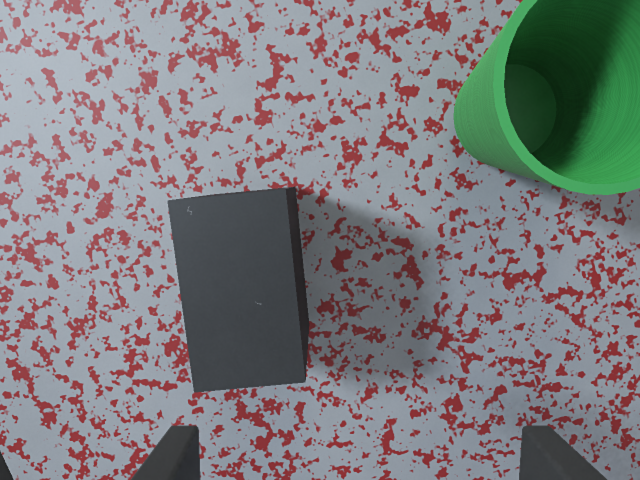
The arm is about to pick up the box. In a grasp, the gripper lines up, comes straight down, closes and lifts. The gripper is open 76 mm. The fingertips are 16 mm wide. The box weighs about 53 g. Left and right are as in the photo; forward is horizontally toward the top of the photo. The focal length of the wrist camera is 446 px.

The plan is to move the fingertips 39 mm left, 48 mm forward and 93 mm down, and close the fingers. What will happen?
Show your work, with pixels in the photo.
Open fingertips: (163, 220) and (339, 221)
Their height above the table: 37 mm
Way in: clear.
The fingers overlap it by 32 mm from their tips.
Width at the pads: 42 mm
Once gripped, the pads press on it head-on.
Weight: about 53 g
Center of mass: (252, 274), 24 mm horizontally from the middle of where it's gripped
The pads can hold that.
Answer: It's held firmly, and lifts cleanly.

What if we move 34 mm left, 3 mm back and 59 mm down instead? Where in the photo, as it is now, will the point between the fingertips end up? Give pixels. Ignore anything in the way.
(251, 367)
